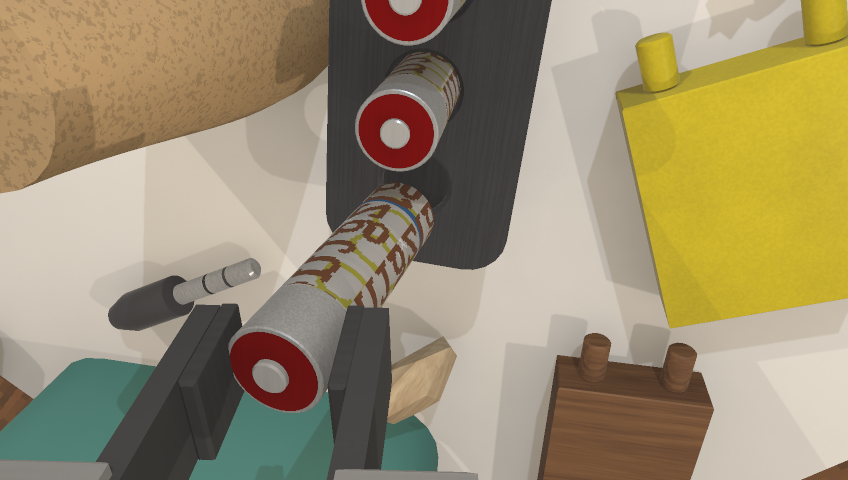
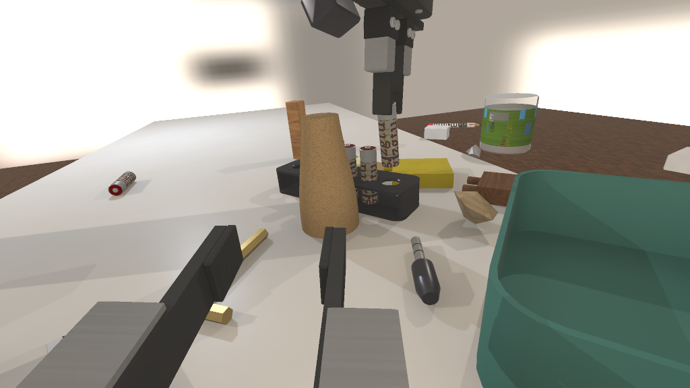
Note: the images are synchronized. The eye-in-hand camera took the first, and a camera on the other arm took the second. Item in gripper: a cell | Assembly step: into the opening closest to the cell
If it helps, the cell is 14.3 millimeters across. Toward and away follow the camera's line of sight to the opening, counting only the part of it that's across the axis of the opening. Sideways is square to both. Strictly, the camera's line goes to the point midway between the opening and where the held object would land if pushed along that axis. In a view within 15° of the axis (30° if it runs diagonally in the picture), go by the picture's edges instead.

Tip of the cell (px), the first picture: (400, 214)
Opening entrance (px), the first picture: (414, 184)
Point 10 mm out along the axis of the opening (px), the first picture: (405, 203)
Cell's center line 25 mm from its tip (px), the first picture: (349, 277)
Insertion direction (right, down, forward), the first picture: [0.17, -0.47, 0.87]
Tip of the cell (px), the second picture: (390, 164)
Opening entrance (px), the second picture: (390, 181)
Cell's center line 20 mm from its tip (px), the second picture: (388, 141)
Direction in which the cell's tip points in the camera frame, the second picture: [0.14, 0.86, 0.49]
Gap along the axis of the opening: 15.5 mm
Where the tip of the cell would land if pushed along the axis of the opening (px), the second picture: (390, 181)
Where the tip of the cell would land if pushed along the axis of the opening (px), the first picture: (414, 184)
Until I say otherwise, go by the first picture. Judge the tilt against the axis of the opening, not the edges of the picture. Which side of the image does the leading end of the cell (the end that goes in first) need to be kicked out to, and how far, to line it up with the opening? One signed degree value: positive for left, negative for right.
7°
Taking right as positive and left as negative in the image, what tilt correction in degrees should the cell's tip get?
-7°
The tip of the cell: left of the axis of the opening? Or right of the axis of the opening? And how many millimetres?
0.0 mm
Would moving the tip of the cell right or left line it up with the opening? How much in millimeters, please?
0.0 mm
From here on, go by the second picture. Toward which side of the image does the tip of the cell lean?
Right
